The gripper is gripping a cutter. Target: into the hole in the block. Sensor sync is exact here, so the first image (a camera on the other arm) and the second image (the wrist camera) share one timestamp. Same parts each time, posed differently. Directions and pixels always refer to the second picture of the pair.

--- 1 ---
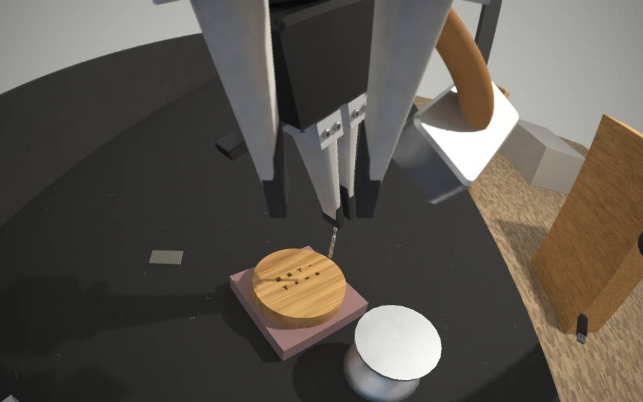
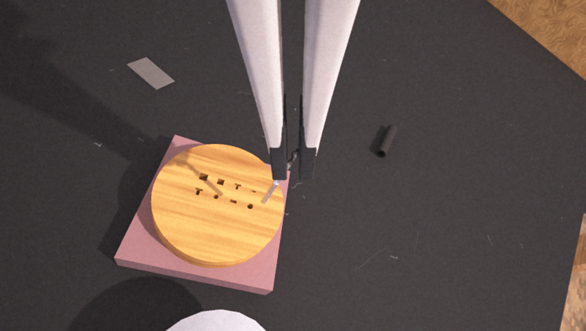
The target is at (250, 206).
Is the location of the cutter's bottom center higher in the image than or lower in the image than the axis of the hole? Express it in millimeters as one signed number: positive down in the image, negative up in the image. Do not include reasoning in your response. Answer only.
+9.1

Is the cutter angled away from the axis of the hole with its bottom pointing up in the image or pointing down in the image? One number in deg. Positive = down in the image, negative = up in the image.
+2

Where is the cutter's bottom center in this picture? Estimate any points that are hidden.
(263, 201)

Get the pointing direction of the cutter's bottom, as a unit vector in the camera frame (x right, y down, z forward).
[-0.38, 0.55, 0.75]

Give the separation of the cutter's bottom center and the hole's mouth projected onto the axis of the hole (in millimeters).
26.9 mm

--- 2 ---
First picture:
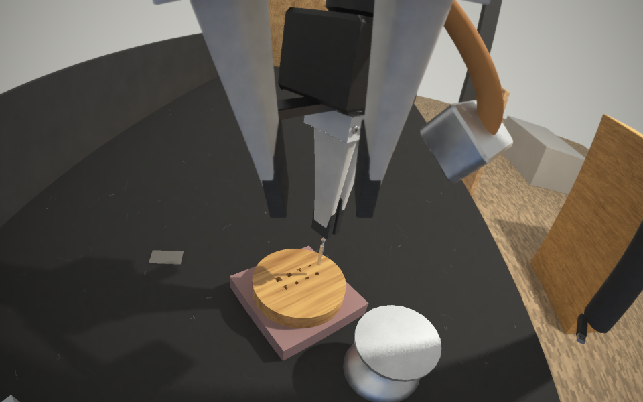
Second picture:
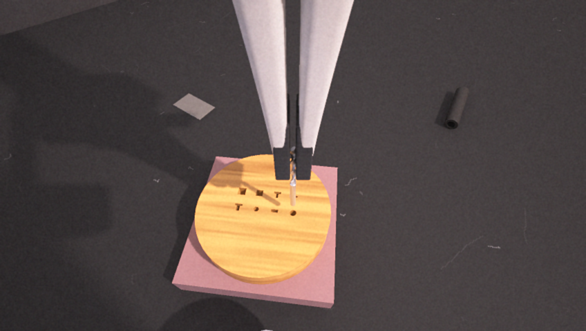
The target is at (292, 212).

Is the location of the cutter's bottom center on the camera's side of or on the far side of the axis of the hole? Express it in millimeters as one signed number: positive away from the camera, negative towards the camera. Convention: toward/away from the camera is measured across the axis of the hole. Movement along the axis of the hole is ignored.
0.0

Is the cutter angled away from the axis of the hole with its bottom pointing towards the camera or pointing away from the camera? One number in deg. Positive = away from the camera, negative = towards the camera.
0

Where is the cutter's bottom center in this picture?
(292, 203)

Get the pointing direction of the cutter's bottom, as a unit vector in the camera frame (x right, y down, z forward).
[0.00, 0.59, 0.81]

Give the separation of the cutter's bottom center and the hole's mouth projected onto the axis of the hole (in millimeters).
11.4 mm

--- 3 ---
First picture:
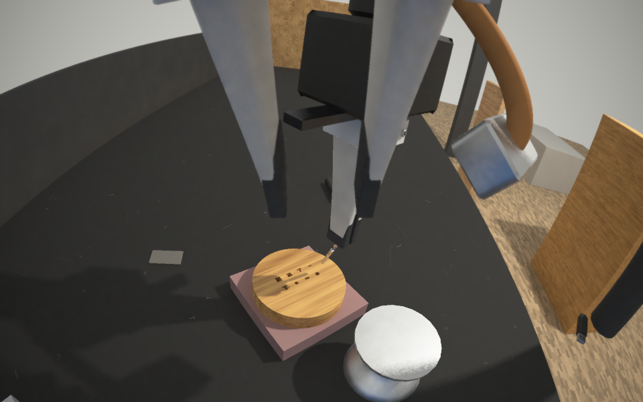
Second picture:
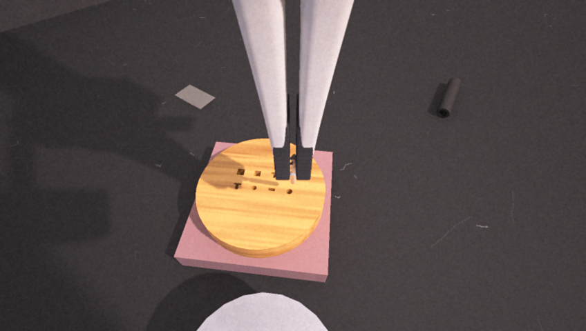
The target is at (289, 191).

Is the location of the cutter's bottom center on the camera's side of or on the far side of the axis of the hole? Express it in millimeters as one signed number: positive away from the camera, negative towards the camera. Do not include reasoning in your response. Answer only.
-1.5

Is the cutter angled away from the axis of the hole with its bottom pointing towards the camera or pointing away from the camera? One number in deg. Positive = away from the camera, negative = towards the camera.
+21

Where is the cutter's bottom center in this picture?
(293, 181)

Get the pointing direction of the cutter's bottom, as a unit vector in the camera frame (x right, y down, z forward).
[0.00, 0.27, 0.96]

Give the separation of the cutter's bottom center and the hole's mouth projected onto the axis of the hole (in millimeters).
13.5 mm

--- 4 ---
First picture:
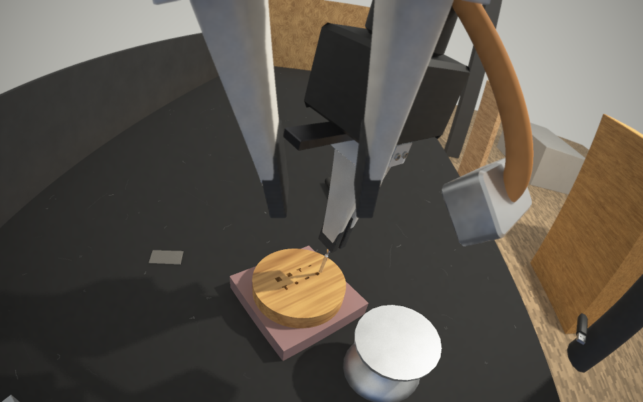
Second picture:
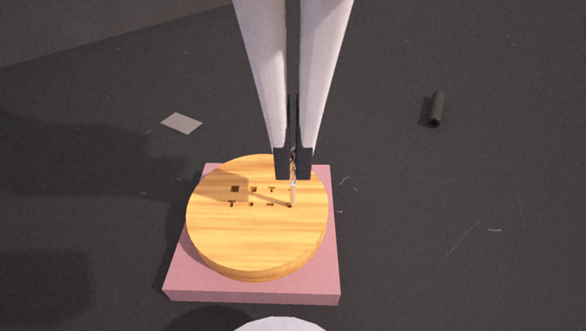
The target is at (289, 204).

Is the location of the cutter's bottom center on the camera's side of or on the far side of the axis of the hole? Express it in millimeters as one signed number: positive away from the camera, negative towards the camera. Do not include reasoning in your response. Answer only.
-1.5

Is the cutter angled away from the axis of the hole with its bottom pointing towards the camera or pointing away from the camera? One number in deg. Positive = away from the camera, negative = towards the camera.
+8

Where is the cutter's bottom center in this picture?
(292, 203)

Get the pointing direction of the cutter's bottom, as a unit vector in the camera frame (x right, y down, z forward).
[0.00, 0.59, 0.81]

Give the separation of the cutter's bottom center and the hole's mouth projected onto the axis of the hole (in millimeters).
2.9 mm

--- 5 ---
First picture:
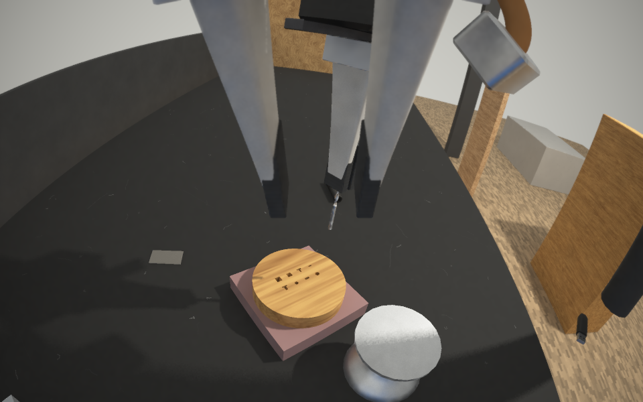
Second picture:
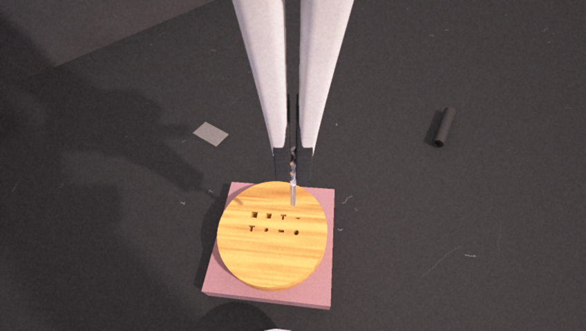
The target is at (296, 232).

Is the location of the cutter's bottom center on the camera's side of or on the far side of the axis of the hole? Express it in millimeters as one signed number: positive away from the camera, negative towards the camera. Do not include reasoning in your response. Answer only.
-3.9

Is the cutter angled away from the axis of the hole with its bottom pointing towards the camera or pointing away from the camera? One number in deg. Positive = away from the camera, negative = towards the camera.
-1

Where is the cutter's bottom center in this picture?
(292, 203)

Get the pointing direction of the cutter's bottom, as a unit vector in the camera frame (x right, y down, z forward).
[0.00, 0.59, 0.81]

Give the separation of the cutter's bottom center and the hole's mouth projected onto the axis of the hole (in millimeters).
54.3 mm
